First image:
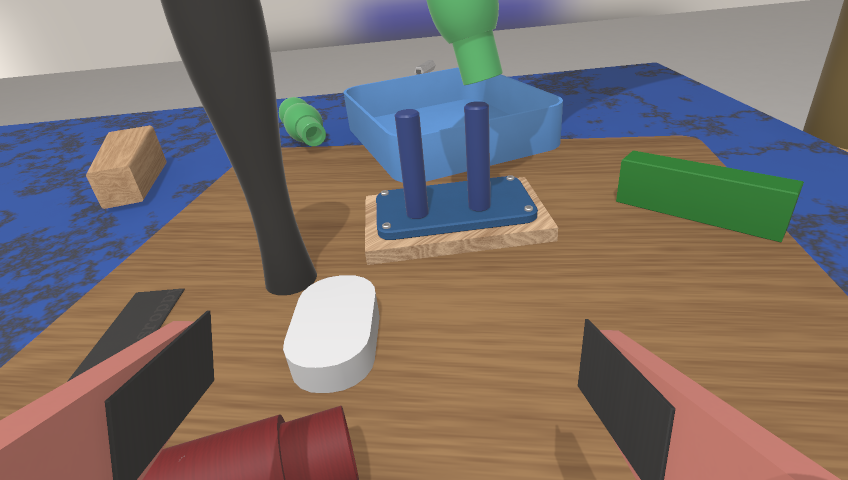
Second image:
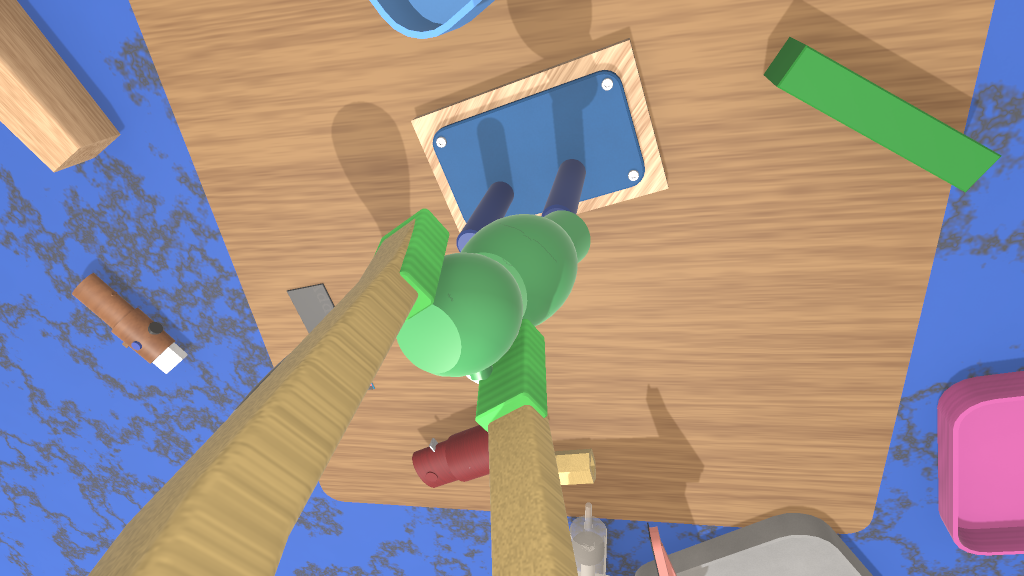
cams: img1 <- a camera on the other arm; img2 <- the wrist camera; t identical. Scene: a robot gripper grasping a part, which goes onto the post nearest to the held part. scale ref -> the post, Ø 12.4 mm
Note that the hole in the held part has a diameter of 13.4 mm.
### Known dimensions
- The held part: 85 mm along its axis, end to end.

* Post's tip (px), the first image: (476, 104)
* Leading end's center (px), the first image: (483, 79)
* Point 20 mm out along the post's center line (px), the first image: (475, 62)
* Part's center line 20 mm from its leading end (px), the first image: (472, 36)
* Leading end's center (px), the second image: (563, 238)
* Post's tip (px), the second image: (557, 221)
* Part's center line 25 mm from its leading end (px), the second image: (535, 259)
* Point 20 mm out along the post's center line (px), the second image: (550, 244)
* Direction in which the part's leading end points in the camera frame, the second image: [0.43, -0.33, 0.84]
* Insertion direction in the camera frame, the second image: [0.18, -0.48, 0.86]
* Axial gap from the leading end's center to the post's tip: 12.5 mm
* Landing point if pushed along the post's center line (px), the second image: (567, 223)
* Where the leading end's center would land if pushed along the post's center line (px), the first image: (483, 104)
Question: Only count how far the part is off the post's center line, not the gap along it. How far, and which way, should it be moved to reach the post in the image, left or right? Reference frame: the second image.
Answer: 3.8 mm left
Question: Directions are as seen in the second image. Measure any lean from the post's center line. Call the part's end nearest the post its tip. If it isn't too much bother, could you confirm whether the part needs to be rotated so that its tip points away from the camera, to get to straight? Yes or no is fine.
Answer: No
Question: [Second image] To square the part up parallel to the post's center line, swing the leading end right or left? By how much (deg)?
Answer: Left, 16.1 degrees
